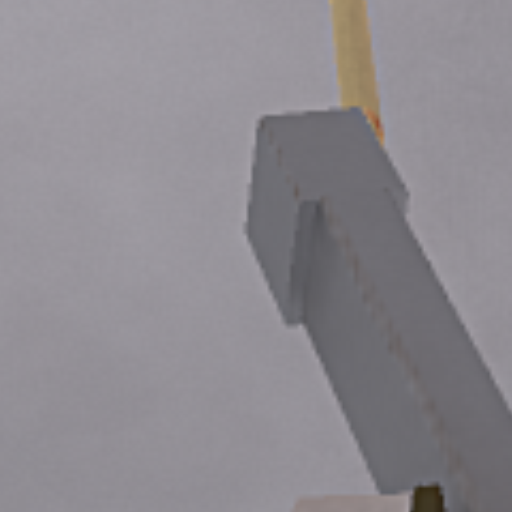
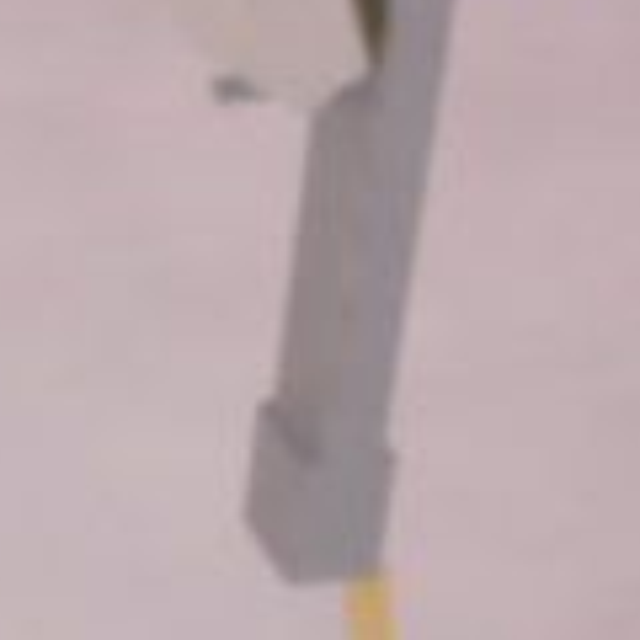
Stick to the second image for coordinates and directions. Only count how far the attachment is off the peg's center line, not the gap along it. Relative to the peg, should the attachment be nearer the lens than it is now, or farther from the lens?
Farther
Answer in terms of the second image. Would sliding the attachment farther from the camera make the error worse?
No
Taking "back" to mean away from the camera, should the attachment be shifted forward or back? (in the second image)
back
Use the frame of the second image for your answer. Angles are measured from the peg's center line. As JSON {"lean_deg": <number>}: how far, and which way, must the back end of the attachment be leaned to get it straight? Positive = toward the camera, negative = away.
{"lean_deg": 7}
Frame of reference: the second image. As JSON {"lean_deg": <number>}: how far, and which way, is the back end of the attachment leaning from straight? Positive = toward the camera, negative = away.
{"lean_deg": -7}
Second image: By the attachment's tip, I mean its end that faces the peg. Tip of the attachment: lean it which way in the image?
Right
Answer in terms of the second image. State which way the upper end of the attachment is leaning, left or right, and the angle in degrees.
Right, 11 degrees
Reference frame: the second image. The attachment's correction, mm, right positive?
4.1 mm
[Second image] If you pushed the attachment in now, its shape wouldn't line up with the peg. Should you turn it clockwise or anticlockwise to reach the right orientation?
Turn it anticlockwise.
